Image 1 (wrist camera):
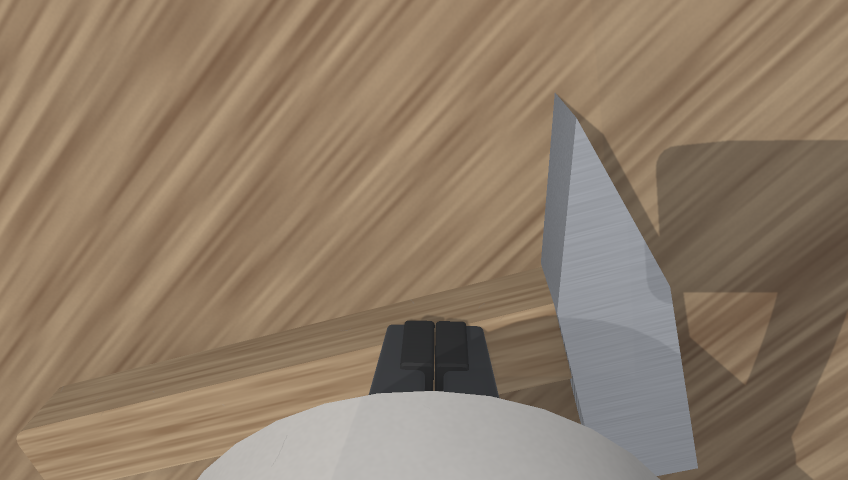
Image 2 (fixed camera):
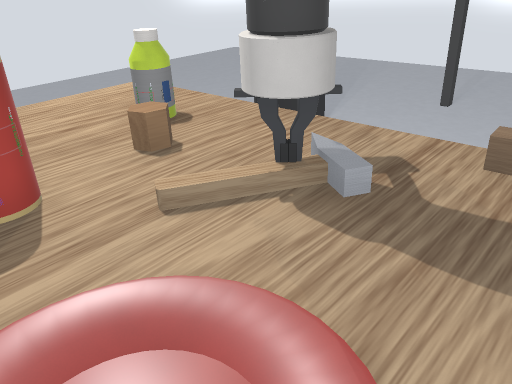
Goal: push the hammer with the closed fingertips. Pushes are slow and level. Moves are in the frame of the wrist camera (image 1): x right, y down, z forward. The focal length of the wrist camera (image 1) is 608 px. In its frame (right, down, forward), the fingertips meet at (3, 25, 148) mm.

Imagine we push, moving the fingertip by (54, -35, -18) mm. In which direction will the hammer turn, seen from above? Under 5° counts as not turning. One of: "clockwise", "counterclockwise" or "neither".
clockwise

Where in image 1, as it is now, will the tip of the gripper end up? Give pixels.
(691, 190)

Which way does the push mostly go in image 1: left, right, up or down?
right
